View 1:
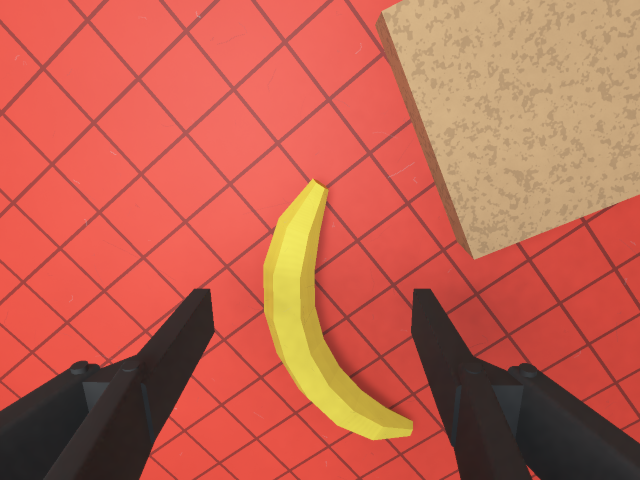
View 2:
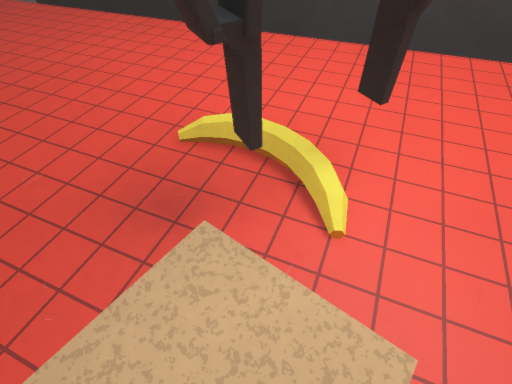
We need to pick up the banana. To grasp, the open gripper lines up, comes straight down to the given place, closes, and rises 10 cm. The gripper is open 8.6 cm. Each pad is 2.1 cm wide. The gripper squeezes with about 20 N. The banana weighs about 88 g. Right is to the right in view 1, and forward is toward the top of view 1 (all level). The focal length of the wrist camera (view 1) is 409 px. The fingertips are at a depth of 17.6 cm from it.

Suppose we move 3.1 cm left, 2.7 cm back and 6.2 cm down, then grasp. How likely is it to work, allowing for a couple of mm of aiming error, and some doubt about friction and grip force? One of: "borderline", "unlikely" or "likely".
borderline
